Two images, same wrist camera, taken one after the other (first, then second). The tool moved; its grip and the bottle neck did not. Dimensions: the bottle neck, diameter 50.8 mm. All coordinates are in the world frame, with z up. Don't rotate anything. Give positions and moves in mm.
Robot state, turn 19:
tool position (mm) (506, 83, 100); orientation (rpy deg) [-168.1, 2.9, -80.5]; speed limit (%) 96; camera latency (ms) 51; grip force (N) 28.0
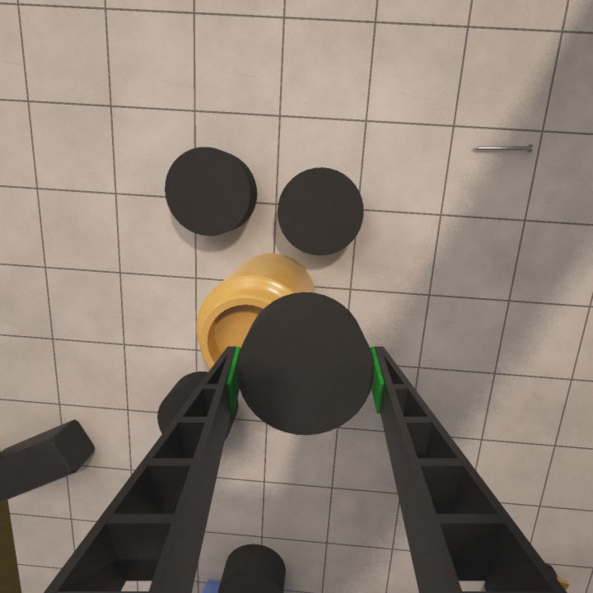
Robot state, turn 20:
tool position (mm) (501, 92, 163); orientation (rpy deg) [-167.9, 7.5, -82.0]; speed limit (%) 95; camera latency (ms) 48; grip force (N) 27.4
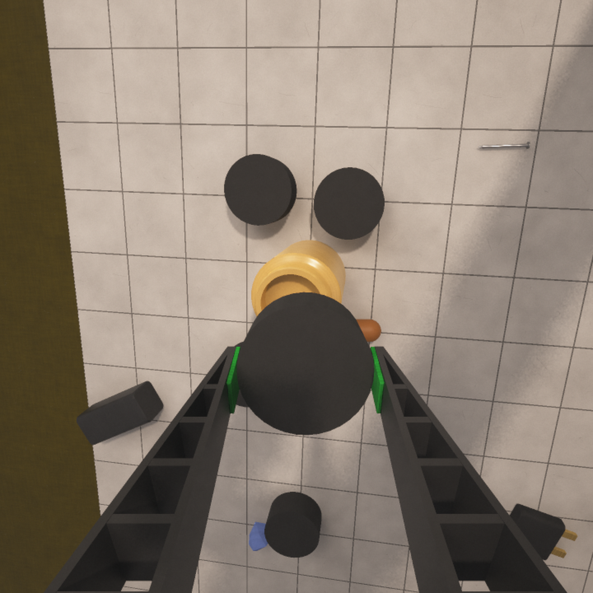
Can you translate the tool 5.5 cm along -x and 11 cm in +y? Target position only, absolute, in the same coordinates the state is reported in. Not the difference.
(446, 202, 163)
